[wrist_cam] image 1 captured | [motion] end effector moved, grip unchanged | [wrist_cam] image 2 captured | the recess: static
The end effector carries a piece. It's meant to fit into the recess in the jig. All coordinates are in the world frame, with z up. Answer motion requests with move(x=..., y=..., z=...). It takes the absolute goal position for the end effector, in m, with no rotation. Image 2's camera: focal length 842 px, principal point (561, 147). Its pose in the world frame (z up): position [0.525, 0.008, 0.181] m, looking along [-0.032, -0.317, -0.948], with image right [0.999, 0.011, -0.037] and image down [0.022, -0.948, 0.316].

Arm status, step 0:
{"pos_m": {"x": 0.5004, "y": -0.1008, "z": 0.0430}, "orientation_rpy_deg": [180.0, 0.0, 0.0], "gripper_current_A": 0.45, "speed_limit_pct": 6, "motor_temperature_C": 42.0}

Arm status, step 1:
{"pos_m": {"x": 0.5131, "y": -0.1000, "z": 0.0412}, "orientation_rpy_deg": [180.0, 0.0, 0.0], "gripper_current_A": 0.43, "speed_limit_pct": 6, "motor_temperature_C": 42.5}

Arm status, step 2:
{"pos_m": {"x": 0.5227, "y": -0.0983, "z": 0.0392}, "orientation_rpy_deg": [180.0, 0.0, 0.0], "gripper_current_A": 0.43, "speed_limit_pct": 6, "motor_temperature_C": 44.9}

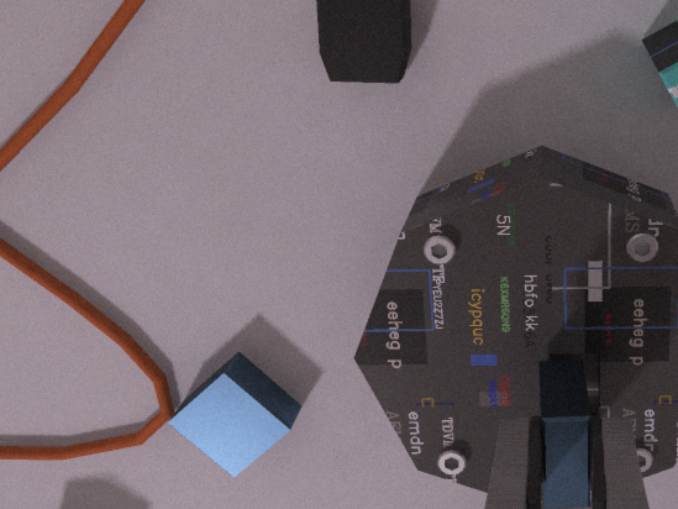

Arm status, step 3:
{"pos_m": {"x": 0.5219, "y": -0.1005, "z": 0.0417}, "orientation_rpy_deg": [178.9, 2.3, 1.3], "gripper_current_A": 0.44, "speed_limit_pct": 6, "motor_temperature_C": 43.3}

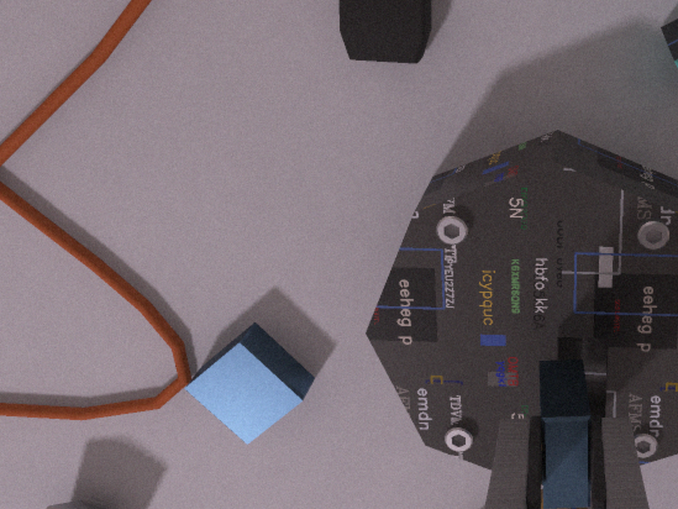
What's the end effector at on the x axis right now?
0.5219
